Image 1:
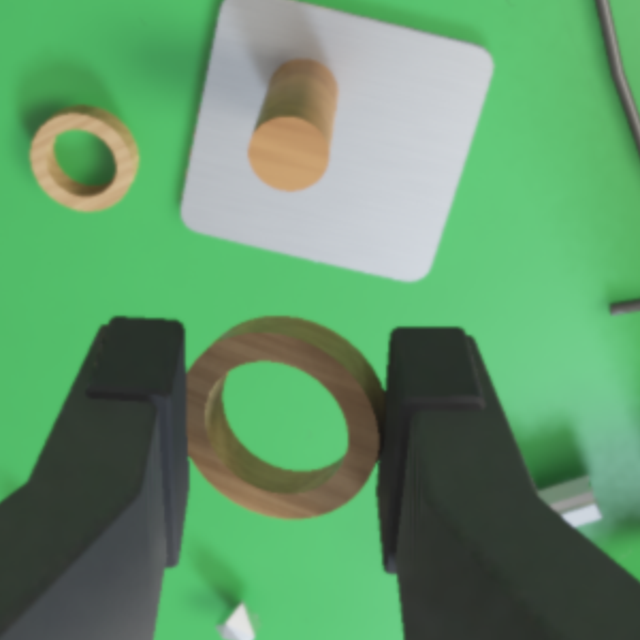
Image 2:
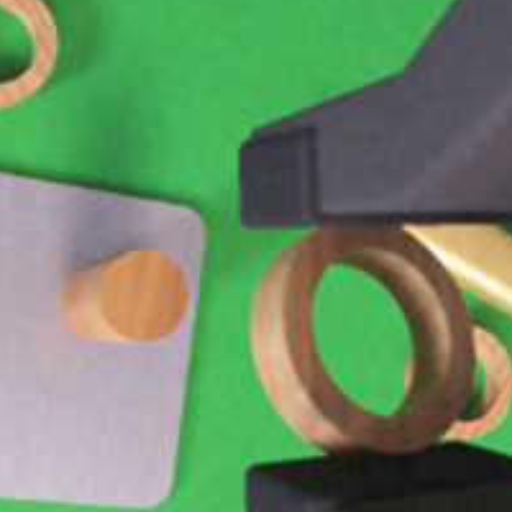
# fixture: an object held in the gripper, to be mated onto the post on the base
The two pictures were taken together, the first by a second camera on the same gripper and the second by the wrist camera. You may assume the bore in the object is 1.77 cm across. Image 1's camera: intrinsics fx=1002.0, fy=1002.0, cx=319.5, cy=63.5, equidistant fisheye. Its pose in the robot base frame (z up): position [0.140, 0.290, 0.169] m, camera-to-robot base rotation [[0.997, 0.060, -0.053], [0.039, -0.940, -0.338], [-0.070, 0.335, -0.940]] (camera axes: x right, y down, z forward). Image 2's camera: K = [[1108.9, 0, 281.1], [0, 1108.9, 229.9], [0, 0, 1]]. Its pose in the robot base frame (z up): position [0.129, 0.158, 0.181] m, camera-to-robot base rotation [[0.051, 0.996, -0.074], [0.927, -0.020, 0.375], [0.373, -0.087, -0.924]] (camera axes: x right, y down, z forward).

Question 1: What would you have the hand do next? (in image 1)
Swing the object's tail end 14° right and 11° farther from the camera, pivoting on its leading end. Shift the object 7 mm left and 3 mm farther from the camera. Then push it straight on.
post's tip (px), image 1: [288, 154]
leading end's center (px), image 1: [290, 408]
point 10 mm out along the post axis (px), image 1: [283, 177]
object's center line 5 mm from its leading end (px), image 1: [277, 425]
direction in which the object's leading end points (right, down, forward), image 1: [0.28, -0.11, 0.96]
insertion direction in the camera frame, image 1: [0.07, -0.34, 0.94]
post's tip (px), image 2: [144, 295]
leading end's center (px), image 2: [348, 344]
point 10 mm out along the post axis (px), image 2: [160, 293]
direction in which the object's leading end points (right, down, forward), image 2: [-0.54, 0.30, 0.79]
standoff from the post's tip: 77 mm
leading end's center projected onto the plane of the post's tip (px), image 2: [155, 340]
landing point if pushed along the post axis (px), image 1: [329, 149]

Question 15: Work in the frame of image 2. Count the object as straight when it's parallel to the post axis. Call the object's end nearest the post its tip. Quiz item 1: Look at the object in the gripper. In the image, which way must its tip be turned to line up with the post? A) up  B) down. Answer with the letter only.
A
